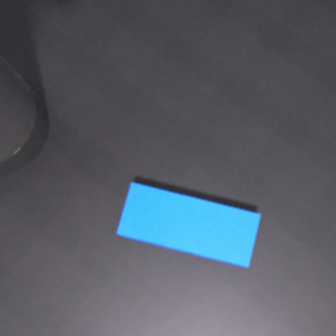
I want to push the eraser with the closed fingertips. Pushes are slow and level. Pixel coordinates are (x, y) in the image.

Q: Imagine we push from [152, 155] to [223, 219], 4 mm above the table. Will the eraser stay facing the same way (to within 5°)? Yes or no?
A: No
